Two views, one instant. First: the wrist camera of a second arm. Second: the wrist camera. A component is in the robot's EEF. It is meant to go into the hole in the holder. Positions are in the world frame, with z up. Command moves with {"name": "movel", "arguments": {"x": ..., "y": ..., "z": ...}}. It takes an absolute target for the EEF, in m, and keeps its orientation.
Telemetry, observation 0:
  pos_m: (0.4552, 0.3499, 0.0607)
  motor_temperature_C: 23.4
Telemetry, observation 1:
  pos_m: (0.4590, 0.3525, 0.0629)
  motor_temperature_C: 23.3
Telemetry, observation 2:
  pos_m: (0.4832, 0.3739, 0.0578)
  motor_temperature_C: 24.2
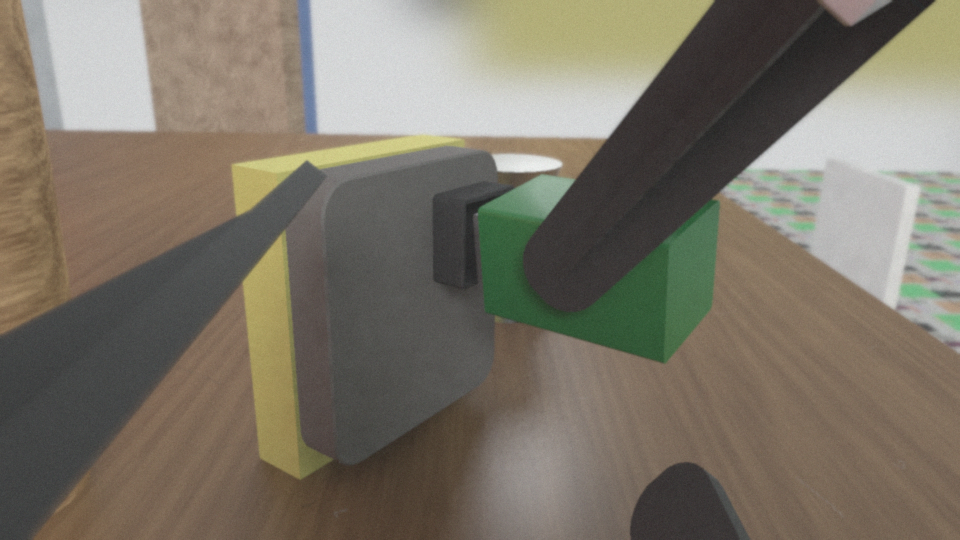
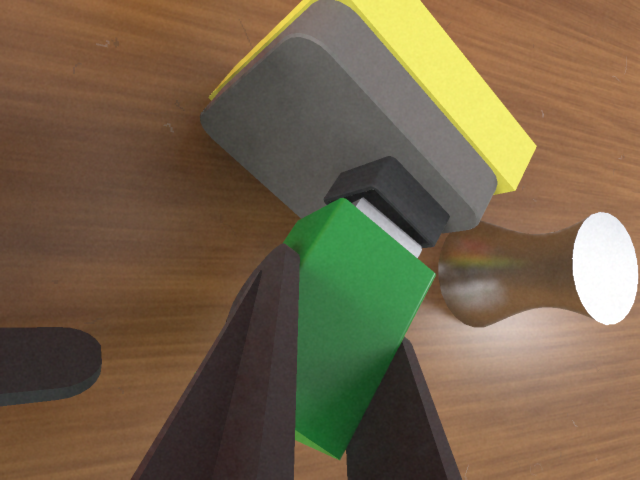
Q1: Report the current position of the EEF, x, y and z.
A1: (0.4832, 0.3739, 0.0578)
